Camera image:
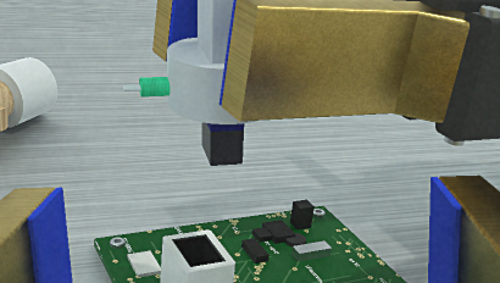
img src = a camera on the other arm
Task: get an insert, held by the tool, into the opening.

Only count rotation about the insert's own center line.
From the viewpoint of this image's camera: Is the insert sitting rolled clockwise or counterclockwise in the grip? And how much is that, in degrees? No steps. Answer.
Clockwise, 17°

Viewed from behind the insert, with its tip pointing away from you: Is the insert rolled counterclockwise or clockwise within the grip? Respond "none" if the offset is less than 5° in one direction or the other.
Clockwise

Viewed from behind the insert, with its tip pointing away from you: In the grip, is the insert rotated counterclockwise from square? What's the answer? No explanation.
No

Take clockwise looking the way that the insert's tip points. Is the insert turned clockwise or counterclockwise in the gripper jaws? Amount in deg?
Clockwise, 17°
